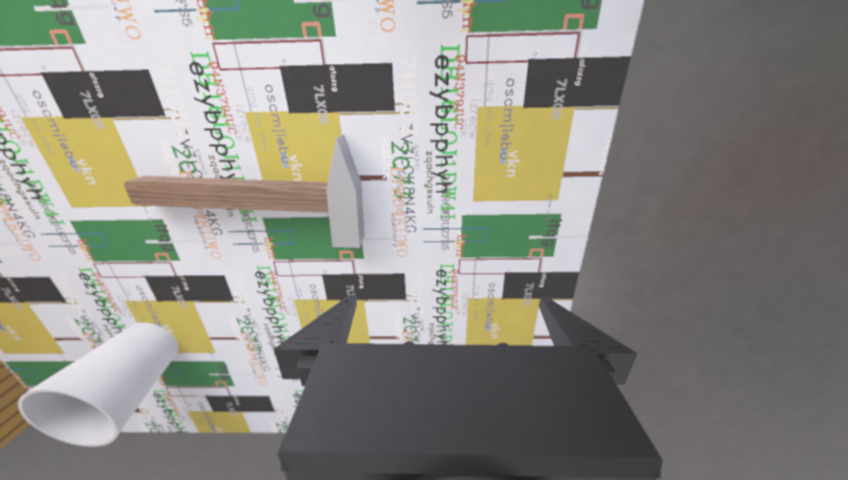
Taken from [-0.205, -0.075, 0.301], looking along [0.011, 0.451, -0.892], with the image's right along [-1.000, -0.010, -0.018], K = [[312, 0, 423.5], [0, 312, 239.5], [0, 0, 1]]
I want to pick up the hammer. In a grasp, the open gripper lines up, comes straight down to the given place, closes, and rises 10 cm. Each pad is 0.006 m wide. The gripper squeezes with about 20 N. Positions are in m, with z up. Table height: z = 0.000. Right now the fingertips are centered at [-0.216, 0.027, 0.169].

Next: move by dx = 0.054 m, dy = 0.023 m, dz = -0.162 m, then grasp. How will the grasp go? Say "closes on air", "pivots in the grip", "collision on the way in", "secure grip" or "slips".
collision on the way in

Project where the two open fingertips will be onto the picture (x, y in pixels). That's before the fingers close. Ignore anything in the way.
[339, 218] and [433, 219]

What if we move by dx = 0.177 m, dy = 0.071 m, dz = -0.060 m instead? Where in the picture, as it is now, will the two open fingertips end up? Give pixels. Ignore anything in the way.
[162, 319] and [279, 321]

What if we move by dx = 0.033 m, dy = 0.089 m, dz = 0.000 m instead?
[319, 407] and [465, 410]
